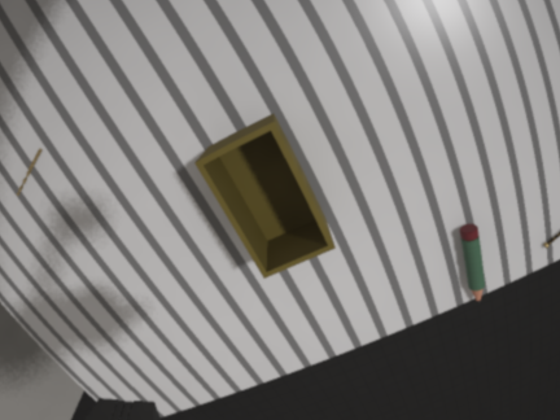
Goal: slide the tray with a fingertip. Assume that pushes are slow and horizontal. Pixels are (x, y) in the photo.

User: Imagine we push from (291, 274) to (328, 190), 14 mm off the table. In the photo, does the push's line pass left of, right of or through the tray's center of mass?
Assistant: Right of it

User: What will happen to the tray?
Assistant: It slides, and turns counterclockwise by about 25° (seen from above).
